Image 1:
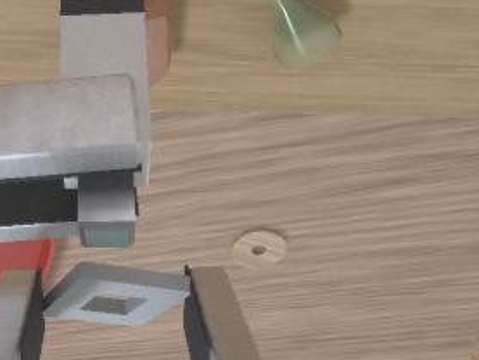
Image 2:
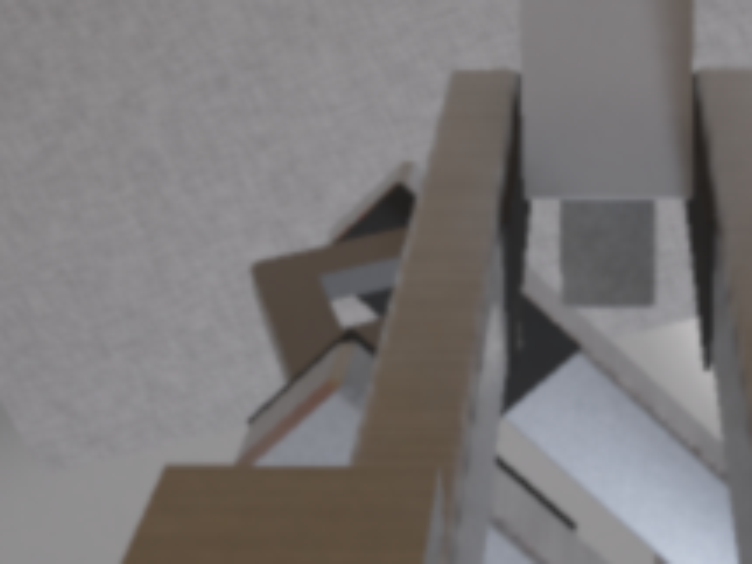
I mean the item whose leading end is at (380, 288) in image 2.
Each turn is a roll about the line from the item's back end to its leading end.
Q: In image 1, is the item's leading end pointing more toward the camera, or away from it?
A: away
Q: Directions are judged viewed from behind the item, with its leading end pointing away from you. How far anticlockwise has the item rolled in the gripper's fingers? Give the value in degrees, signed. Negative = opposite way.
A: -25
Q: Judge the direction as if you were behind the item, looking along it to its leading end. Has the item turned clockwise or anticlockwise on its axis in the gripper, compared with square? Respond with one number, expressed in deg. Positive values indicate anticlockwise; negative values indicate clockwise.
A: -25
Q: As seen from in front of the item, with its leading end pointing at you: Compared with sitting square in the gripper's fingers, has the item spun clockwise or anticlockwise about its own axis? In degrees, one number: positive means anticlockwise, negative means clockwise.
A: 25
